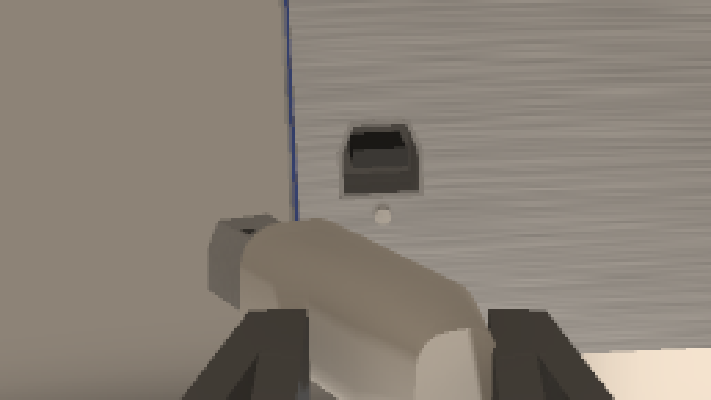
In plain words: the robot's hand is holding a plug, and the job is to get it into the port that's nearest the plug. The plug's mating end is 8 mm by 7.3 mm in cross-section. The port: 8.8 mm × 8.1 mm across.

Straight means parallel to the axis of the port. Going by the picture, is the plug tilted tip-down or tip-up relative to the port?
tip-up

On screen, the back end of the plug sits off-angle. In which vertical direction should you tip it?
Up

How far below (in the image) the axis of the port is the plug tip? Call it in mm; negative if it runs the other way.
5.6

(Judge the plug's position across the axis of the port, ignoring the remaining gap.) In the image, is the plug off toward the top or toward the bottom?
Bottom

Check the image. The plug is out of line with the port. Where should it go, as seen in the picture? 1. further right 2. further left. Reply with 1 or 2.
1

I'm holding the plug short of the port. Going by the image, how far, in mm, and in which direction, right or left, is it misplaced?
15.9 mm, left
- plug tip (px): (242, 250)
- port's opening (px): (380, 159)
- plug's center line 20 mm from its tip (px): (331, 303)
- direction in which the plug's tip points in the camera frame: [-0.51, -0.32, 0.80]

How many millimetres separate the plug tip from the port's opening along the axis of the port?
Can't tell exactly when looking along the axis: probably 13 to 30 mm. A look from the side would settle it.
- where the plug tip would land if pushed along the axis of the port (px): (245, 209)
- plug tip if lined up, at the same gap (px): (393, 194)
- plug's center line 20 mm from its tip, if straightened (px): (237, 305)
